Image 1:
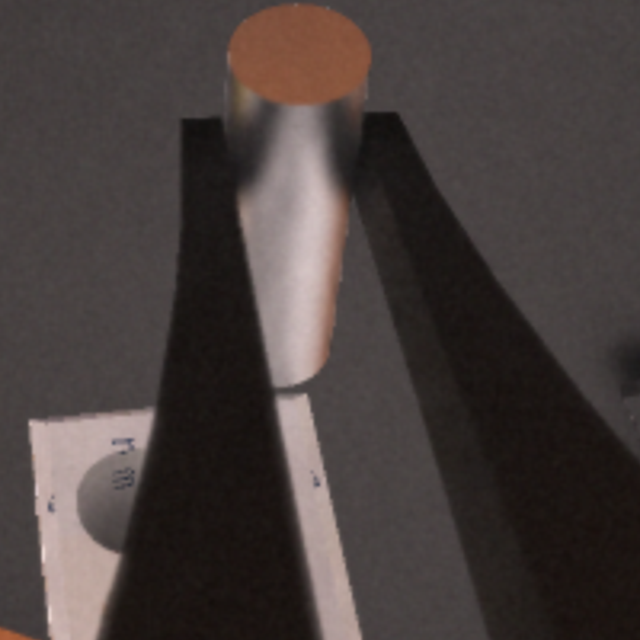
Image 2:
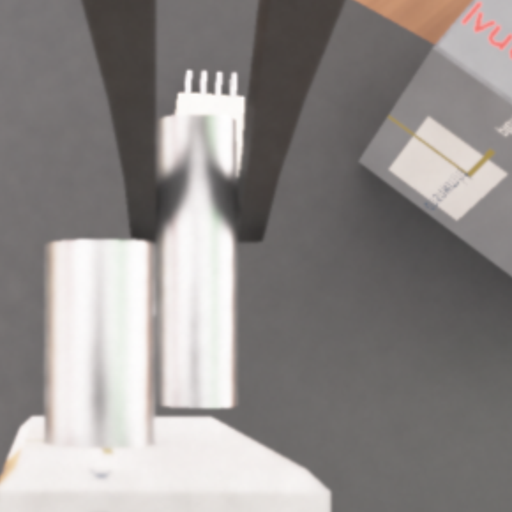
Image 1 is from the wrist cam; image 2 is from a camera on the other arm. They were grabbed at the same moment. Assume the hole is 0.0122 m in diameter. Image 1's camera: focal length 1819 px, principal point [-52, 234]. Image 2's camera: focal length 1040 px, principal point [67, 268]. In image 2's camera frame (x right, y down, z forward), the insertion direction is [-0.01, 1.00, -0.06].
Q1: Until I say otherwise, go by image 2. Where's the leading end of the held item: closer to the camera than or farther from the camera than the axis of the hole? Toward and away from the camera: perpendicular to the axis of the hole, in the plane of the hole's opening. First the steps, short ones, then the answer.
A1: Image 2: tip at [196, 404], hole at [92, 423]
Image 1: tip at [271, 339], hole at [138, 501]
Let g be the gap along the axis, d the offset away from image 2's camera, and s the offset to the right in image 2
s ≈ 14.4 mm
In image 2 it looks 2.8 mm out along the axis: 1.0 g + 0.09 d = 2.8
In image 1 it looks 16.7 mm out along the axis: 0.5 g + 0.86 d + 0.03 s = 16.7
Solving: g = 1.2 mm, d = 18.2 mm
=> Farther

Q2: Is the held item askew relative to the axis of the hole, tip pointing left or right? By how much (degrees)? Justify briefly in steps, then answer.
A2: Tip at [196, 404]
30 mm back along its center line: [196, 201]
If it were straight, that would be at [196, 201]
The difference has a component of 0.0 px left
At about 6.78 px/mm, that's 0.0 / 6.78 = 0.0 mm
Its rear end leans asin(0.0 / 30) = 0° that way
=> 0 degrees
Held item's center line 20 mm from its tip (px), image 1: [283, 216]
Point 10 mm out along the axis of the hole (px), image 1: [138, 447]
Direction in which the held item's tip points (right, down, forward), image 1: [0.08, 0.62, 0.78]
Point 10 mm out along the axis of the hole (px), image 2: [92, 346]
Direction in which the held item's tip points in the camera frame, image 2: [-0.01, 1.00, -0.06]
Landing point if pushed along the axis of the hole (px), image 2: [196, 414]
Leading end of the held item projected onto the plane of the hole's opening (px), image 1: [271, 346]
